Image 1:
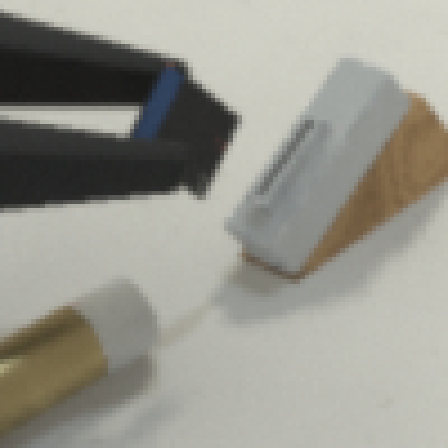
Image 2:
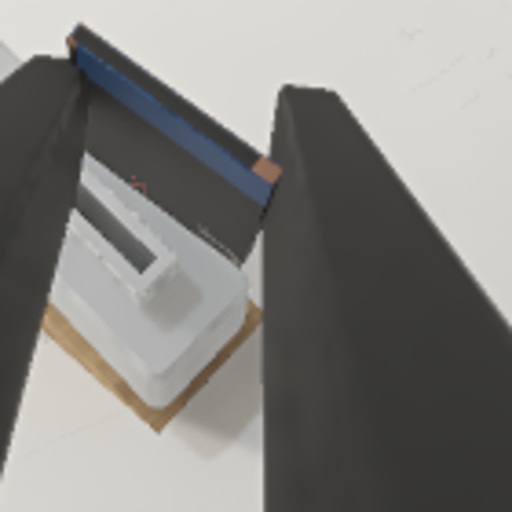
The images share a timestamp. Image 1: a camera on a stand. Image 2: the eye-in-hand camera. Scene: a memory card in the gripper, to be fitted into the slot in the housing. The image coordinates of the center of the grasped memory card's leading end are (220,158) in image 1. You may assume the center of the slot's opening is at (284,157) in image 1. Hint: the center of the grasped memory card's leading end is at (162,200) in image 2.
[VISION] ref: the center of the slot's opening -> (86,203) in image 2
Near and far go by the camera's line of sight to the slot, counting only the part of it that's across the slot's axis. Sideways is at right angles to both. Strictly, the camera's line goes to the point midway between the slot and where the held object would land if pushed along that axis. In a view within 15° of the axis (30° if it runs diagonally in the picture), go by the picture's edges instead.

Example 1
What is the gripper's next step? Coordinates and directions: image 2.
Swing the memory card's rear end 7° to the far side, pivoting on its leading end. Turn it 8° clockwise, as seen from its rear end. Move the memory card 9.6 mm left and 9.8 mm to the far side. Then guide it straight in.
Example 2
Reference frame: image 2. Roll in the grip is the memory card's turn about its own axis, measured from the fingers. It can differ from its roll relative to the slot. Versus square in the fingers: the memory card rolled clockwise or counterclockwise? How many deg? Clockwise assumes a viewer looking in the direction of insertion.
clockwise, 31°
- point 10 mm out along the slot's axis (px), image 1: (267,138)
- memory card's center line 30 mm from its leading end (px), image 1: (151,105)
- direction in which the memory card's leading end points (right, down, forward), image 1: [0.46, 0.49, 0.74]
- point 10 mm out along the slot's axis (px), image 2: (82,174)
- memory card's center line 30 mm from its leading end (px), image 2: (172,109)
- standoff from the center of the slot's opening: 21.9 mm
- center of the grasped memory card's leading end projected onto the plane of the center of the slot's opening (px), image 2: (163,264)
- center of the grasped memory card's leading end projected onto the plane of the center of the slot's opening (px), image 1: (260,200)
